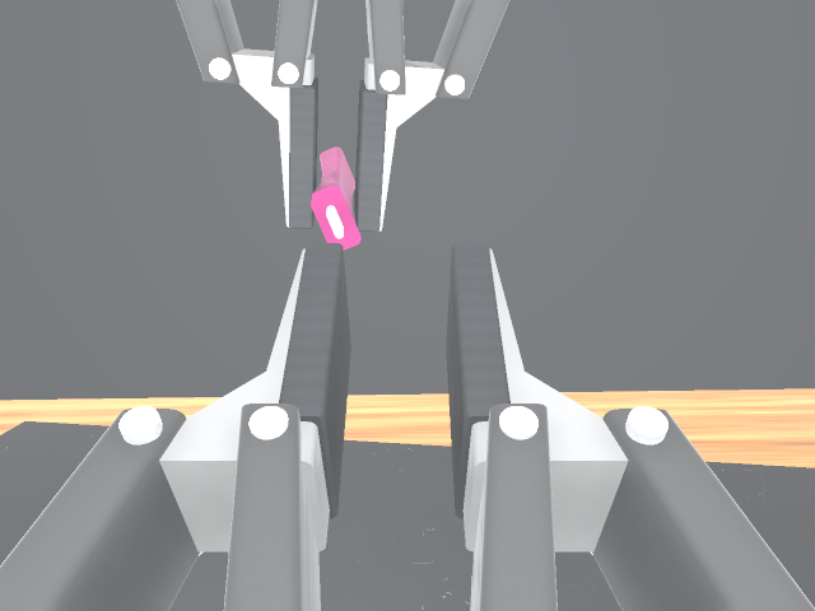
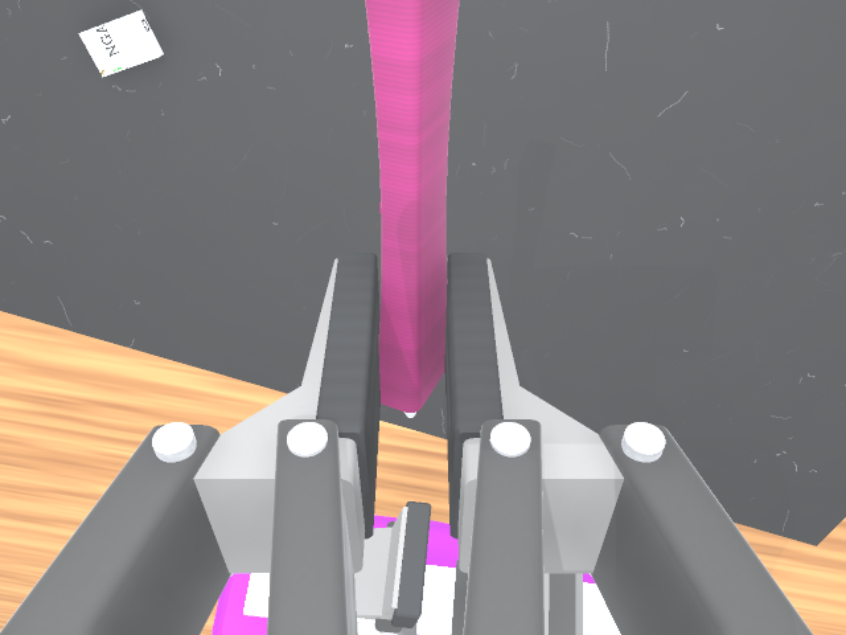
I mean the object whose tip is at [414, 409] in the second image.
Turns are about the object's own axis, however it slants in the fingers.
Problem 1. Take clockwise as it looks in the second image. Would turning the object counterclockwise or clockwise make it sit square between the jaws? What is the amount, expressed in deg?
counterclockwise, 25.0°
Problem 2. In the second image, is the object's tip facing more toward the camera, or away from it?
away
